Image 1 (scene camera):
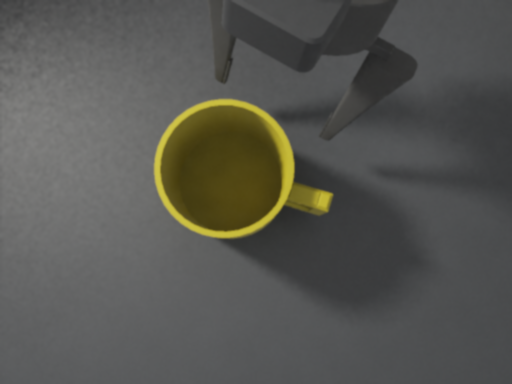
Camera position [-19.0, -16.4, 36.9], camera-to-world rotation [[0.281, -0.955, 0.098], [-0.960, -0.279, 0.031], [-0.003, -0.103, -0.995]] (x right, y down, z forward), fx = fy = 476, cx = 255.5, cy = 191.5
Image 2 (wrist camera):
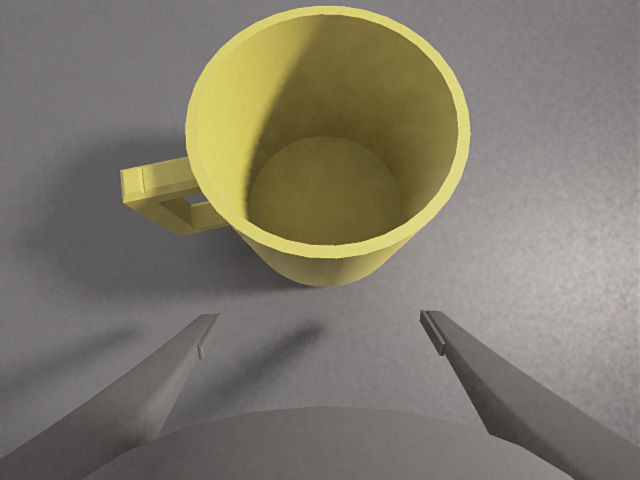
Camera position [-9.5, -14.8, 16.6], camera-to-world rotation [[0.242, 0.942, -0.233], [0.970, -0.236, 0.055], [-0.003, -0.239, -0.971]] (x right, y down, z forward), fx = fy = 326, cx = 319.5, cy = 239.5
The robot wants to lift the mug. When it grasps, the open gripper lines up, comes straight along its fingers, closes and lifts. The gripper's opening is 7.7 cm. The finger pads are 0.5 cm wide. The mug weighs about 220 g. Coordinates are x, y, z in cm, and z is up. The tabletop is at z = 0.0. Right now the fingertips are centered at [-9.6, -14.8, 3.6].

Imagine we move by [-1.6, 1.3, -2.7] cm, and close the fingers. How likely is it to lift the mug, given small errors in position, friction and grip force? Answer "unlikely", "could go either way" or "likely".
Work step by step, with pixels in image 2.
Open fingertips: [259, 278] and [419, 275]
Their height above the table: 0.9 cm
Way in: clear.
The fingers overlap it by 1.1 cm from their tips.
They only catch its edge, so the first finger pushes it aside.
Answer: unlikely
